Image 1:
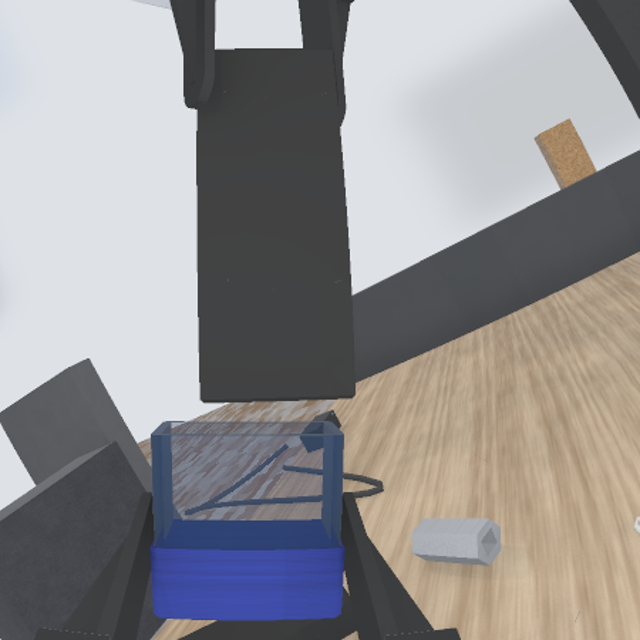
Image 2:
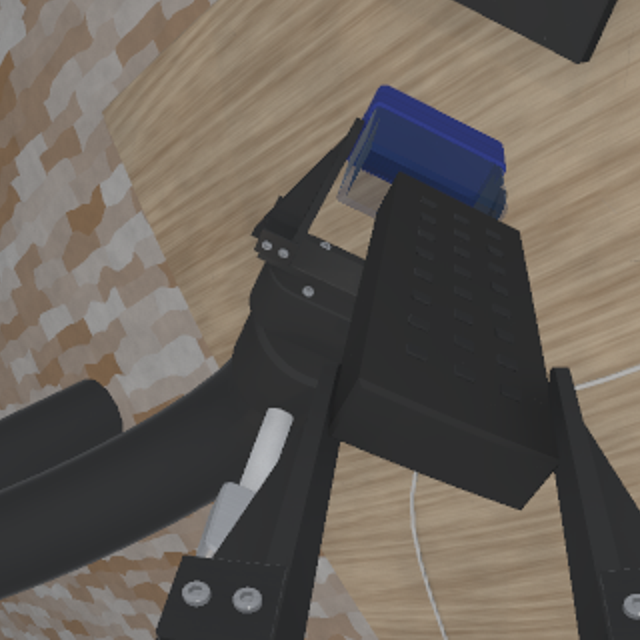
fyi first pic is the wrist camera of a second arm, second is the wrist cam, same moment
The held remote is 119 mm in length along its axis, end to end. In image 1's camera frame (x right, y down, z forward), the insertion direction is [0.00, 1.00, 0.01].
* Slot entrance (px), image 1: [247, 428]
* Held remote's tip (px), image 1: [277, 400]
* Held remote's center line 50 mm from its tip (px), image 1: [272, 242]
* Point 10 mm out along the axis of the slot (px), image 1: [247, 396]
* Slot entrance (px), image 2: [421, 204]
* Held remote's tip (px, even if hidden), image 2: [448, 220]
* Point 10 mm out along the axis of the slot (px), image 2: [420, 217]
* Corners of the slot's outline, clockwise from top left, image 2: [370, 149], [498, 211], [470, 255], [345, 196]
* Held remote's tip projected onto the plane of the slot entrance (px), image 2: [449, 209]
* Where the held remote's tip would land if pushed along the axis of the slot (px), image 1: [276, 426]
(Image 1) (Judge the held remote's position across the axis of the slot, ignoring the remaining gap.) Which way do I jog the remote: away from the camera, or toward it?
toward
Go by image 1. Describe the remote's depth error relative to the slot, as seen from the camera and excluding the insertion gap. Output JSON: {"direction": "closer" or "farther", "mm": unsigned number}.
{"direction": "farther", "mm": 3}
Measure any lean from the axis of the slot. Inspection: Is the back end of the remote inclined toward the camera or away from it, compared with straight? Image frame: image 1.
The back end is inclined 4.0° away from the camera.
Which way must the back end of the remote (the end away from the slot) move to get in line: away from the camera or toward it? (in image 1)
Toward it
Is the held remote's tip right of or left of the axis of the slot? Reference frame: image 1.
Right
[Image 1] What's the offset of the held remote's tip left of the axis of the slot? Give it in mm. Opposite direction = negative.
-9
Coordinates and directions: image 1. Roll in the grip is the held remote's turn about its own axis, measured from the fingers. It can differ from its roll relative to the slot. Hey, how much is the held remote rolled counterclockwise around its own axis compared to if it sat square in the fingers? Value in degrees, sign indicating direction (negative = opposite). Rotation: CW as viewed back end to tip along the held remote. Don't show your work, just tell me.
-27.3
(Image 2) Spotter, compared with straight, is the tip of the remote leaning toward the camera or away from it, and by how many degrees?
Away from the camera, 4.3°
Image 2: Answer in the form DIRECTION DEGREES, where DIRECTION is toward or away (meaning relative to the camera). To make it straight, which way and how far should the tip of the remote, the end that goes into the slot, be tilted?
toward 4.3
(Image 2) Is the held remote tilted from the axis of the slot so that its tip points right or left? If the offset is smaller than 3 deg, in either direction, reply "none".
none
